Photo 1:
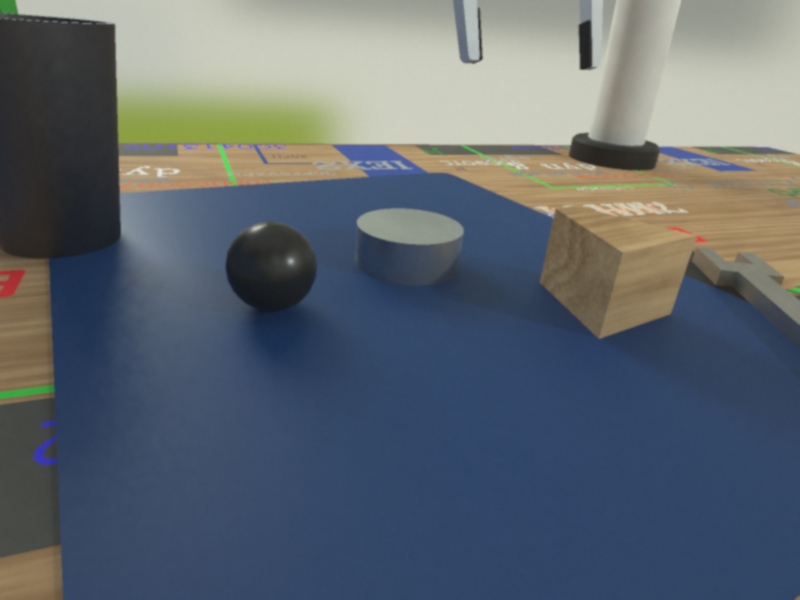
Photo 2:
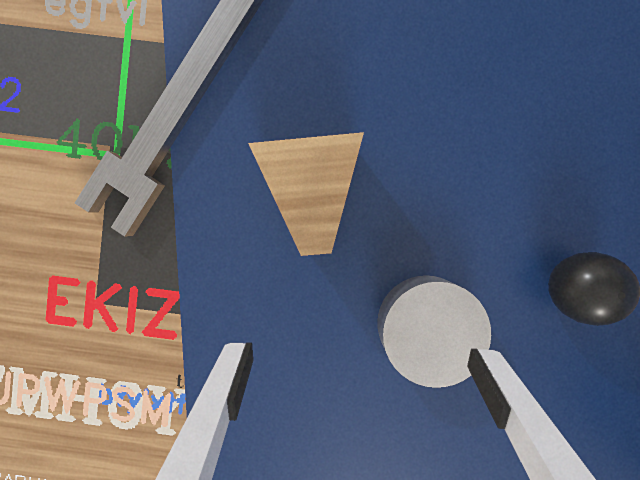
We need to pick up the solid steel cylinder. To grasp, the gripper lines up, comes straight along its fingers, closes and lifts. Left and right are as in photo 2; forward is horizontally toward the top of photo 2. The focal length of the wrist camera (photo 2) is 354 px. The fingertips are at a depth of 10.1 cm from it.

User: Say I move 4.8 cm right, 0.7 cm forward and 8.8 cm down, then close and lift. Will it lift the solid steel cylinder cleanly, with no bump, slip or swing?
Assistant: No.
